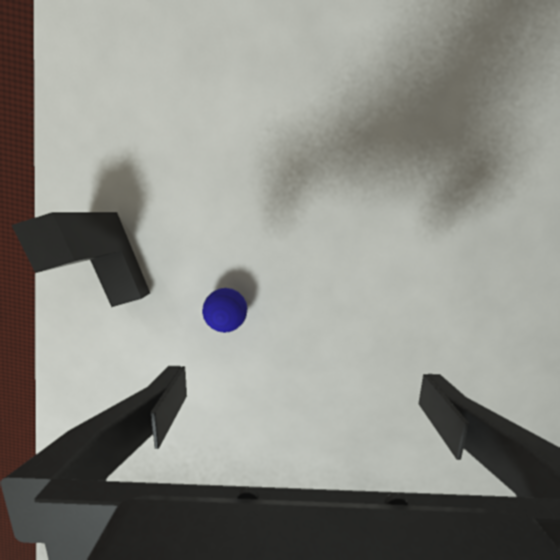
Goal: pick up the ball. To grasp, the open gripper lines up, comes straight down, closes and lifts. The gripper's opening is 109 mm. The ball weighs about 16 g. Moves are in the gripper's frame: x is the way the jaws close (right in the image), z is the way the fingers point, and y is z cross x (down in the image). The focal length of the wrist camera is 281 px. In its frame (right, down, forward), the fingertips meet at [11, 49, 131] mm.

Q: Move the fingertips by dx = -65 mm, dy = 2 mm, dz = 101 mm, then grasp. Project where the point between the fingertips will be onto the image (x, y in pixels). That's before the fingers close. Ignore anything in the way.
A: [216, 310]

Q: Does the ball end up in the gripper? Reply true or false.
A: true

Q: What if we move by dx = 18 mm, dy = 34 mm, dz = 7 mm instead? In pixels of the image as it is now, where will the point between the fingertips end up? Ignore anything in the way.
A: [333, 435]

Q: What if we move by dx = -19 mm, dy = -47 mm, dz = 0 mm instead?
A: [261, 286]
